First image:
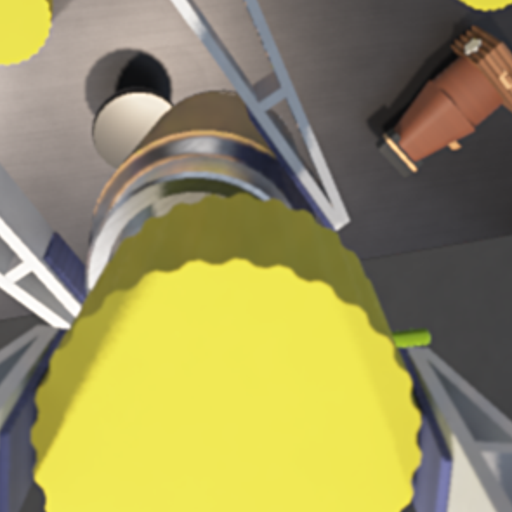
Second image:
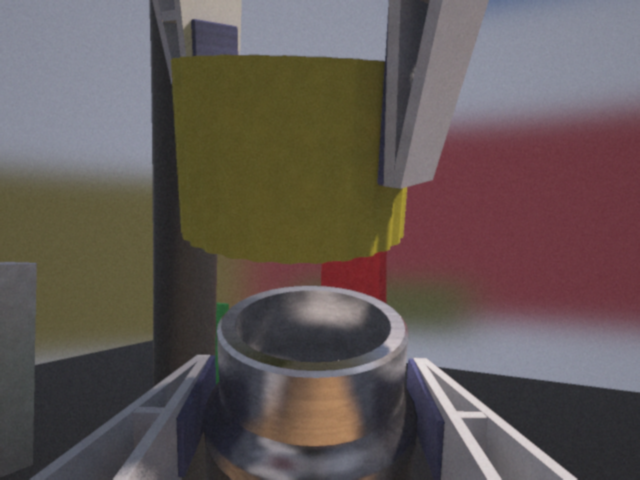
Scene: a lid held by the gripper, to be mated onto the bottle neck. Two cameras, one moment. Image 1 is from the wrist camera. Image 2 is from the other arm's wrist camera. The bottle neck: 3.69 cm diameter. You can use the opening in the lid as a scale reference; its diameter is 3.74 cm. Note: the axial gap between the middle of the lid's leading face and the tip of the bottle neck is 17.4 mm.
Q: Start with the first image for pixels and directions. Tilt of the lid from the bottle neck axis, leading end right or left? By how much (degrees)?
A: 0°
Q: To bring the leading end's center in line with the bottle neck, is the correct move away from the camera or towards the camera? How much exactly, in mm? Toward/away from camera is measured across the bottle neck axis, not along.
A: towards, 1 mm
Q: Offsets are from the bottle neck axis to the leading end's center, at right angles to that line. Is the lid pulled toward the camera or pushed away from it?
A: pushed
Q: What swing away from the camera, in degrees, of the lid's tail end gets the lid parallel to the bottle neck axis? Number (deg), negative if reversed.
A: 0
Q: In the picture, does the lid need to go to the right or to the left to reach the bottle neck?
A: It needs to go to the left.
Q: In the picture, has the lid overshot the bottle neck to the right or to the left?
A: It has overshot to the right.
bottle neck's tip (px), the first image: (197, 282)
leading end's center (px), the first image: (233, 336)
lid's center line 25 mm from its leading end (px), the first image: (228, 424)
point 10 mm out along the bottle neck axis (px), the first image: (192, 304)
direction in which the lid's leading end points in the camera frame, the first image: [-0.01, -0.17, 0.98]
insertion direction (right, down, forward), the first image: [-0.01, -0.17, 0.98]
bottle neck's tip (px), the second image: (313, 320)
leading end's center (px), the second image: (293, 227)
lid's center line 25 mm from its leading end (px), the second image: (295, 93)
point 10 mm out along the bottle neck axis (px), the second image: (314, 272)
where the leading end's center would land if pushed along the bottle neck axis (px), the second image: (292, 308)
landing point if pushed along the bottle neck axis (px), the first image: (236, 293)
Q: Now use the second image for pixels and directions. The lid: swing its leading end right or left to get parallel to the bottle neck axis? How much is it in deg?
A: 0°
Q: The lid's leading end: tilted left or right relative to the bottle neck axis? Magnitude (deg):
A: 0°
